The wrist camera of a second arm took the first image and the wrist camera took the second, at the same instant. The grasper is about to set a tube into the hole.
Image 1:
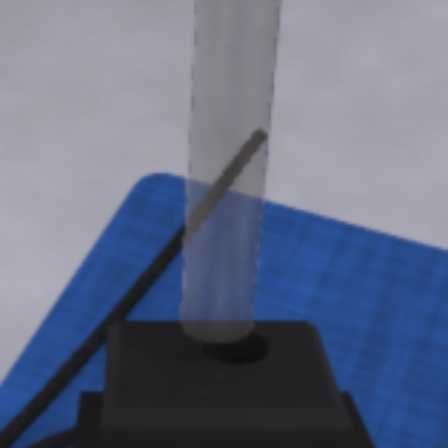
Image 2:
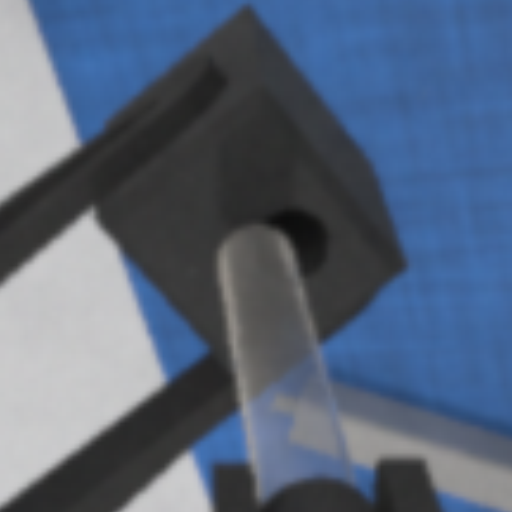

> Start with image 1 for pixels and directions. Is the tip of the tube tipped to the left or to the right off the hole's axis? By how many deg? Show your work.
Tip at (216, 329)
30 mm back along its center line: (230, 107)
If it were straight, that would be at (227, 109)
The difference has a component of 3.0 px to the right
At about 8.31 px/mm, that's 3.0 / 8.31 = 0.4 mm
Its rear end leans asin(0.4 / 30) = 1° that way, so its tip points to the left
Answer: left, 1°
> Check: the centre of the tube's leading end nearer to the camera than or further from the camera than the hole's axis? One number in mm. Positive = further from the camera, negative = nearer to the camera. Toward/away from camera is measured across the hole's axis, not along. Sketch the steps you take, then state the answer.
Image 1: tip at (216, 329), hole at (235, 346)
Image 2: tip at (255, 258), hole at (291, 245)
Let g be the gap along the axis, d the offset away from image 1's camera, and s the offset to the right in image 1
s ≈ -2.9 mm
In image 1 it looks 2.3 mm out along the axis: 0.88 g + 0.48 d + 0.01 s = 2.3
In image 2 it looks -4.9 mm across the axis (right is positive): 0.93 d + 0.36 s = -4.9
Solving: g = 4.9 mm, d = -4.1 mm
Answer: -4.1
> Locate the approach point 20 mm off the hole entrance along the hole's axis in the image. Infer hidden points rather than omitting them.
(244, 215)
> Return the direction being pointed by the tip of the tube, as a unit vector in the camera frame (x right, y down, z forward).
[-0.02, 0.86, 0.51]
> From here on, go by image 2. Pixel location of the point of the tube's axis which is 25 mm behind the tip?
(273, 341)
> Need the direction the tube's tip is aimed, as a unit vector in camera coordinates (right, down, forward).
[-0.06, -0.52, 0.85]
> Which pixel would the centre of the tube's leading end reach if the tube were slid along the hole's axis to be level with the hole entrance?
(253, 244)
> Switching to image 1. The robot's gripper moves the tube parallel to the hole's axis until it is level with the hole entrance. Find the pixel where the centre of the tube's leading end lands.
(214, 359)
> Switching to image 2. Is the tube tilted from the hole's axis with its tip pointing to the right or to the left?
left
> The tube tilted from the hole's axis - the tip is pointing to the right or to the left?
left
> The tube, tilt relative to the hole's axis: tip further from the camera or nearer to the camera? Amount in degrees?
0°
